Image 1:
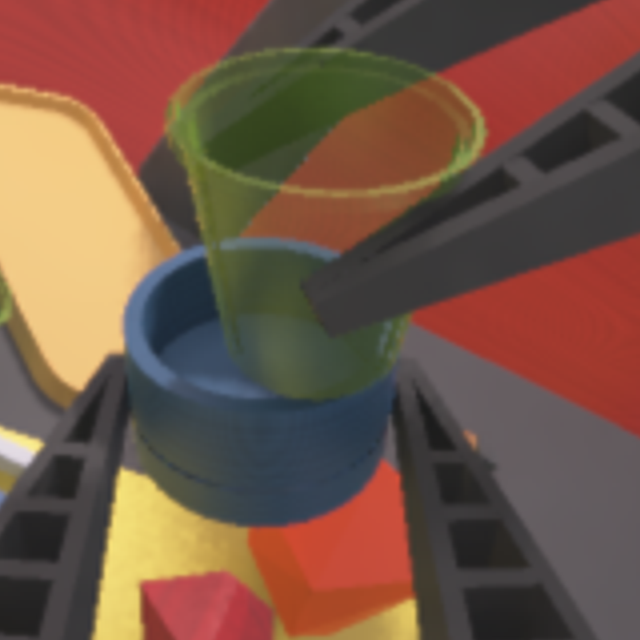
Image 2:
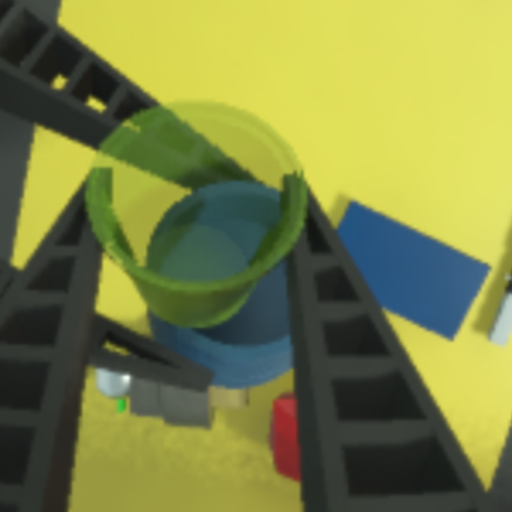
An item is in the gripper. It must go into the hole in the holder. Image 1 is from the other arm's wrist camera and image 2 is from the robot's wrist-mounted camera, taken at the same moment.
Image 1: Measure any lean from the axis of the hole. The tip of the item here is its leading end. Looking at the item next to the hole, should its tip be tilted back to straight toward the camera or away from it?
Its tip should be tilted back toward the camera.
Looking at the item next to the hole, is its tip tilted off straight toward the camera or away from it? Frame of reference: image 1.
Its tip is tilted off away from the camera.
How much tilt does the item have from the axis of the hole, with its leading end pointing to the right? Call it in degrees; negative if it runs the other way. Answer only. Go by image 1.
0.2
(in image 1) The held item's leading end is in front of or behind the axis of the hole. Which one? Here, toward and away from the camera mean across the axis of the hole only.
In front
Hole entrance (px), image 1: [262, 314]
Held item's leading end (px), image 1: [313, 337]
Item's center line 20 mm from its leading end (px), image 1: [320, 212]
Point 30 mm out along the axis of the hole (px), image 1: [266, 122]
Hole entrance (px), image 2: [242, 266]
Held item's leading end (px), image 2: [193, 273]
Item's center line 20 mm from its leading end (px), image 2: [195, 227]
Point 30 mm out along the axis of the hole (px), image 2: [260, 196]
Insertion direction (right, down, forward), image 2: [-0.06, 0.55, 0.84]
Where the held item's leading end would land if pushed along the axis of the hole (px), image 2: [193, 278]
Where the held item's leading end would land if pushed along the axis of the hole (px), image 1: [312, 352]
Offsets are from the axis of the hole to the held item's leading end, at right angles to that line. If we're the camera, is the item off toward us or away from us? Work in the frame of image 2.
toward us
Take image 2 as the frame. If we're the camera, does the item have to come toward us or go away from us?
away from us
